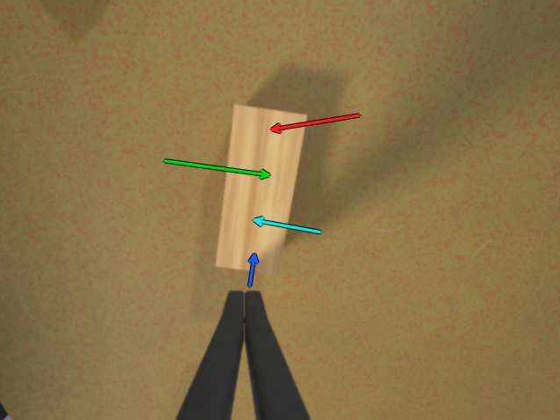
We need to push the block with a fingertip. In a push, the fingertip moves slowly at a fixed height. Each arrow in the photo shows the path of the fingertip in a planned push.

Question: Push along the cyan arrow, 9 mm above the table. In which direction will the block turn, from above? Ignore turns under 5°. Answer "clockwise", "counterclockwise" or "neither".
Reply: clockwise
